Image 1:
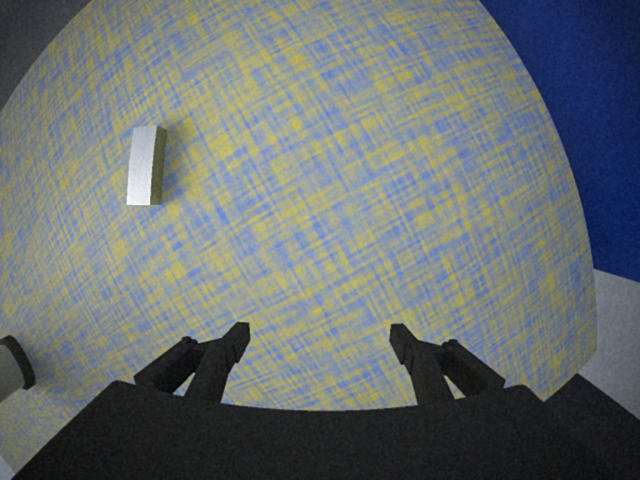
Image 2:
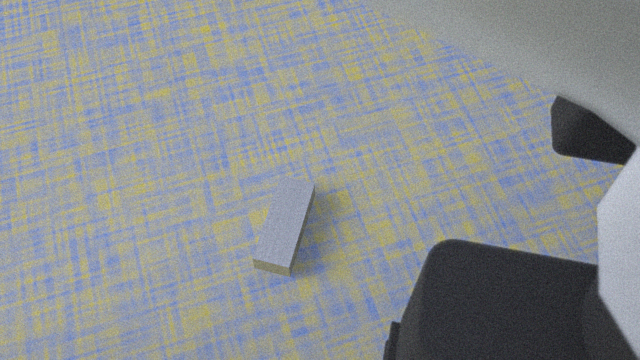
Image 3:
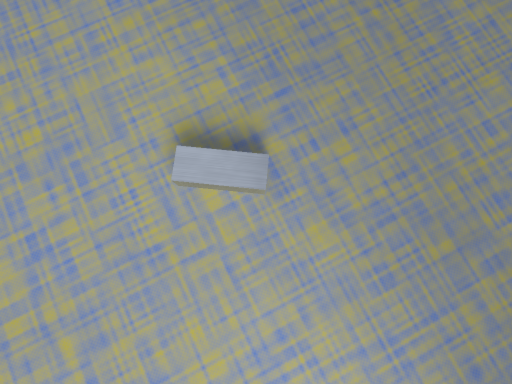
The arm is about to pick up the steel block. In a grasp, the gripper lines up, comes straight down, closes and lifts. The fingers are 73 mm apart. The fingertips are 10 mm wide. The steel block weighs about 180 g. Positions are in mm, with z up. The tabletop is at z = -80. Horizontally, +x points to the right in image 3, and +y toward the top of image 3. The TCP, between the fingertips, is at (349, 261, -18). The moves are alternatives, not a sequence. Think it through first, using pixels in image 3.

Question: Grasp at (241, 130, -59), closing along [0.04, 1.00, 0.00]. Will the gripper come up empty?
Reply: Open fingertips: (205, 227) and (214, 111)
Their height above the table: 21 mm
Way in: clear.
Between the pads: nothing. They close 5 mm short of it.
Answer: Yes

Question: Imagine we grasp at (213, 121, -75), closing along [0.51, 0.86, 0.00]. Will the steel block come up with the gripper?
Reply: Open fingertips: (140, 233) and (202, 141)
Their height above the table: 5 mm
Way in: clear.
The fingers overlap it by 12 mm from their tips.
They meet a corner or a slope.
That's too steep for friction to hold.
Answer: No.

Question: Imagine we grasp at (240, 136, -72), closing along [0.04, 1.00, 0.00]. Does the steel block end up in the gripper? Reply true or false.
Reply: Open fingertips: (208, 218) and (215, 111)
Their height above the table: 8 mm
Way in: clear.
The fingers overlap it by 9 mm from their tips.
Width at the pads: 23 mm
Once gripped, the pads press on it head-on.
Weight: about 180 g
Center of mass: (222, 170), 7 mm horizontally from the middle of where it's gripped
The pads can hold that.
Answer: true
